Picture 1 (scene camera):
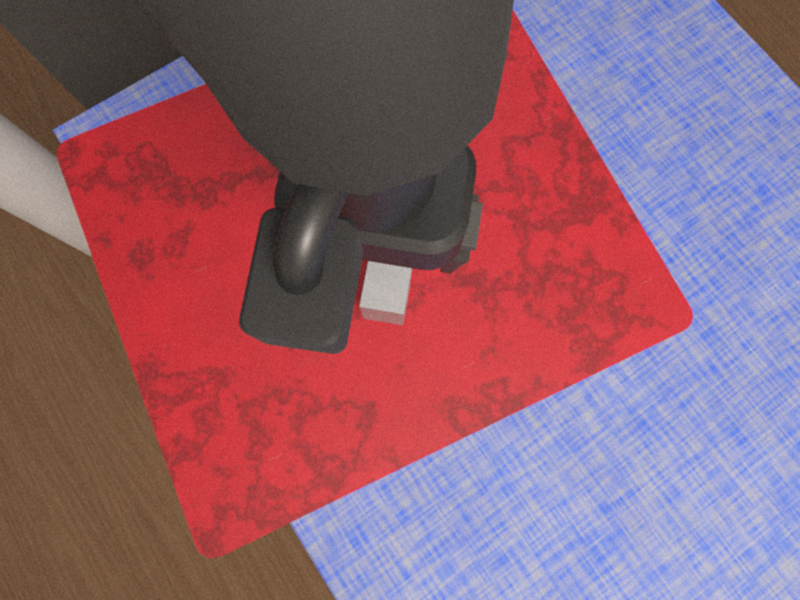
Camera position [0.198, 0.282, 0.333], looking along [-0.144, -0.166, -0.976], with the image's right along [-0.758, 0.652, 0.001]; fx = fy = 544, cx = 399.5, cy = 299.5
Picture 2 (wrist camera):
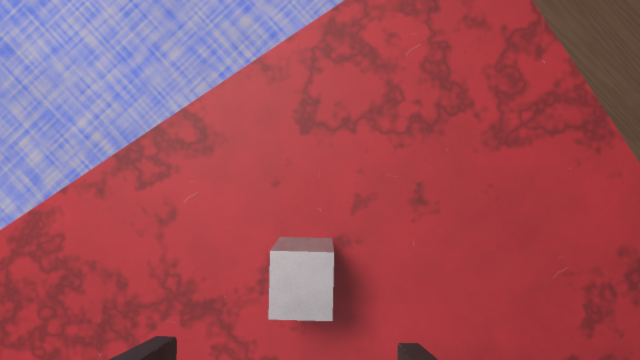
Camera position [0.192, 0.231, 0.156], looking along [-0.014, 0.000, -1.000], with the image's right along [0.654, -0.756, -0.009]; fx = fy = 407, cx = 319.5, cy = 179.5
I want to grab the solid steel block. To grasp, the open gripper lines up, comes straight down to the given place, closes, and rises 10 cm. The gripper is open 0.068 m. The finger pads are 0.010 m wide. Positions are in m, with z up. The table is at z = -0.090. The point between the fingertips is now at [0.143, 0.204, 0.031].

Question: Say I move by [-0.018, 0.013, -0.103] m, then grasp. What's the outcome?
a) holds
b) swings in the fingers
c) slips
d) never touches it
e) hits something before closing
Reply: e
